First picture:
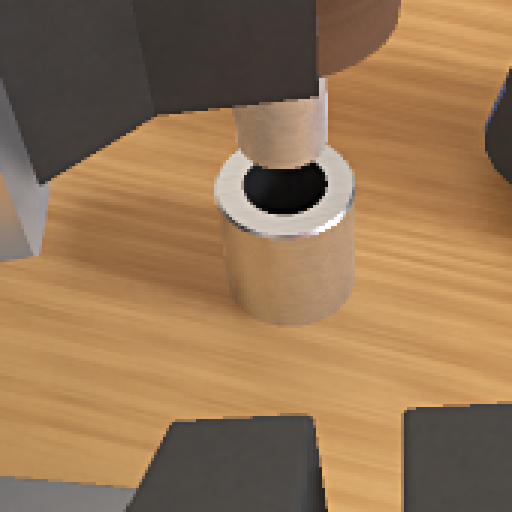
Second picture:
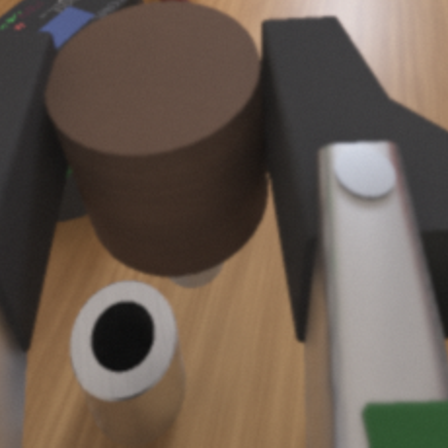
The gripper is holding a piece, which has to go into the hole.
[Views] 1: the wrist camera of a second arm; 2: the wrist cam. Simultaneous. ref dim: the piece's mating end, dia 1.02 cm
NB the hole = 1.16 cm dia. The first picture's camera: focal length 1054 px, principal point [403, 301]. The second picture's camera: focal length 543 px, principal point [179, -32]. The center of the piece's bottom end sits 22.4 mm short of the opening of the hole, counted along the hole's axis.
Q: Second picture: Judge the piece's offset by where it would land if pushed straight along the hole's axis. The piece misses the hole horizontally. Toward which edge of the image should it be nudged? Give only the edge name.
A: left

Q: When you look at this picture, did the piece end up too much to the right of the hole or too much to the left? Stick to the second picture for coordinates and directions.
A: right

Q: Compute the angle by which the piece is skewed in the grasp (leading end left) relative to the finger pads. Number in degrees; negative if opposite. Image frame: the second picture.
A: -3.7

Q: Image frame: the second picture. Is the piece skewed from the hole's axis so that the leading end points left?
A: no

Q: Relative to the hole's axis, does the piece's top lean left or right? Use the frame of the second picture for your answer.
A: left
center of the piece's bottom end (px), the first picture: [283, 139]
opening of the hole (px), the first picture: [285, 183]
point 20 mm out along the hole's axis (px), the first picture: [276, 70]
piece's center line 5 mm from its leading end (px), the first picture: [280, 104]
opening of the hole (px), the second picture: [122, 334]
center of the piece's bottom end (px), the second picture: [193, 256]
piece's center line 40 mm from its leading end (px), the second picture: [151, 67]
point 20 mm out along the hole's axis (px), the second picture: [104, 274]
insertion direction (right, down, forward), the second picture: [0.09, 0.84, 0.54]
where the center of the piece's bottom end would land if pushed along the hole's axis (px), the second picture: [202, 325]
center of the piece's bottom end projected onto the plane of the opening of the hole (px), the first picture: [292, 264]

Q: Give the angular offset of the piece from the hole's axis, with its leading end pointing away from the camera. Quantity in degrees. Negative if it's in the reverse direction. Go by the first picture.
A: -2.7
